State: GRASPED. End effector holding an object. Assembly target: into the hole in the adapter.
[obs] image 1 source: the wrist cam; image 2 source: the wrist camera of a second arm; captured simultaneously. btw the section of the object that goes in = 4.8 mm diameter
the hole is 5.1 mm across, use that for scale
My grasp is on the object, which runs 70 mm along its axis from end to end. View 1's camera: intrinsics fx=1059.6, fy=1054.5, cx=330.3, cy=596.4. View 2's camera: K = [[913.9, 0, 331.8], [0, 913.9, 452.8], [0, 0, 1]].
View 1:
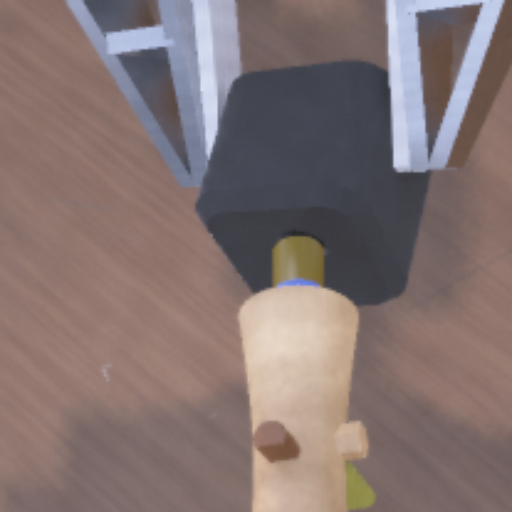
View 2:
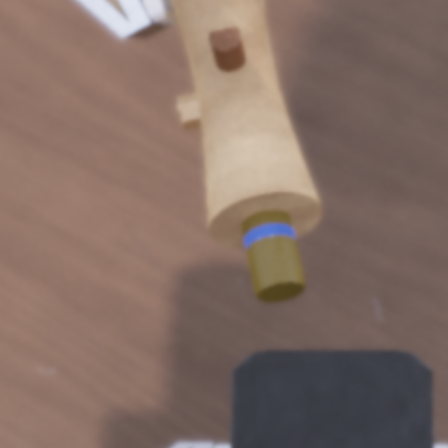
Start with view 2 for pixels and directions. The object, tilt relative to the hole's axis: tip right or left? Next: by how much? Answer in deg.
right, 12°

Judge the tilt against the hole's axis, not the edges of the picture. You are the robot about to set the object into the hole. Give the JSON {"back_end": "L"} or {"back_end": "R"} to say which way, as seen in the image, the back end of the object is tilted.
{"back_end": "L"}

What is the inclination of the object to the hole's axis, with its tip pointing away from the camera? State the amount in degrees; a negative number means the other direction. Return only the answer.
-5

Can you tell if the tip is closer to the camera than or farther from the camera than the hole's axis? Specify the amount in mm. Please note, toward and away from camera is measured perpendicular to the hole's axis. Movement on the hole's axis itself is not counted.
closer, 6.3 mm

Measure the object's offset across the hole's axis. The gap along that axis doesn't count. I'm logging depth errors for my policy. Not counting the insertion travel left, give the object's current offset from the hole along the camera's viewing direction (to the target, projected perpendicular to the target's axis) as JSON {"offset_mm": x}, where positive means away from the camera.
{"offset_mm": -6.3}

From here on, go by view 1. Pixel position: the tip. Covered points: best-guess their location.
(298, 250)

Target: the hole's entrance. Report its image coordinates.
(301, 247)

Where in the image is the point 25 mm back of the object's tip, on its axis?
(299, 498)

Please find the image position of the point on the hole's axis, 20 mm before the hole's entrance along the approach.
(256, 422)

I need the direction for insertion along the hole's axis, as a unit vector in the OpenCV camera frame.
[0.21, -0.94, 0.27]

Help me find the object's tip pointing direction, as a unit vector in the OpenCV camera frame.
[-0.01, -0.96, 0.28]

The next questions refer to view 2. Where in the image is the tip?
(281, 292)

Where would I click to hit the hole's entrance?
(320, 364)

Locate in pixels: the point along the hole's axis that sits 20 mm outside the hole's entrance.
(321, 172)

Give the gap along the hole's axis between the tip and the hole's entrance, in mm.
5.3 mm

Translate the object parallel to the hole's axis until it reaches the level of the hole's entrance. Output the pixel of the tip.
(280, 348)

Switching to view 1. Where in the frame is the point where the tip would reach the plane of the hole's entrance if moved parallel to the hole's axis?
(310, 203)
